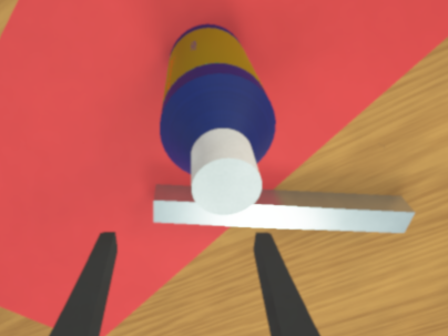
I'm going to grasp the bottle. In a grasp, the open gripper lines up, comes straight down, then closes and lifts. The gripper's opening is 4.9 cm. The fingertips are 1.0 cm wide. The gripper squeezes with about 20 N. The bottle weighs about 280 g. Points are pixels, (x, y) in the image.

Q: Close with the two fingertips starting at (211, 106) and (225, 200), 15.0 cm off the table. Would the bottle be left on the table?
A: No.
